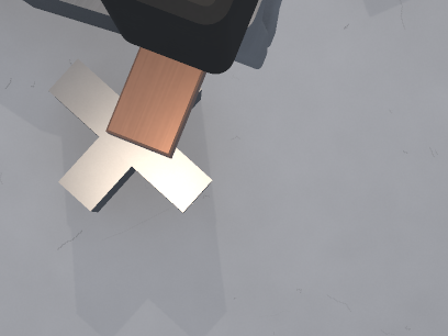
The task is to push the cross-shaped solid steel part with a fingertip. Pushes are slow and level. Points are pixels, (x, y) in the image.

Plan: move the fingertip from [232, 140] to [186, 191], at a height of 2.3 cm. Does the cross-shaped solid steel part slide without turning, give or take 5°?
No.
